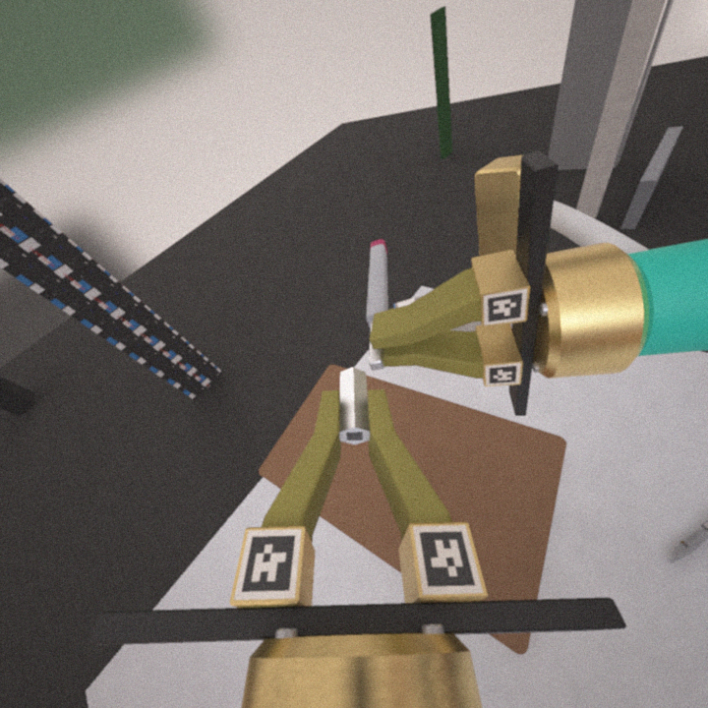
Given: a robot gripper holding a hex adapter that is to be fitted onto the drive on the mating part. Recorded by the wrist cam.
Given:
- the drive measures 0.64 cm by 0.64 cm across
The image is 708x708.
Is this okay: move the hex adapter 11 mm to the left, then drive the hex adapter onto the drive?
No. That move goes the wrong way. Swing the hex adapter's rear end 5 degrees to the left, pivoting on its leading end. Roll it 18 degrees anticlockwise, as seen from its rear end. Move the hex adapter 11 mm to the right. Then slide it straight on.
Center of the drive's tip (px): [376, 366]
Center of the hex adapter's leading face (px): [353, 376]
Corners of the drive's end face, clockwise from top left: [369, 364], [380, 362], [382, 369], [372, 371]
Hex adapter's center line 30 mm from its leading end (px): [354, 431]
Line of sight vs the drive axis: 47 degrees
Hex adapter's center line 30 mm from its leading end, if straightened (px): [347, 431]
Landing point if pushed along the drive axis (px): [354, 366]
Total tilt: 5 degrees
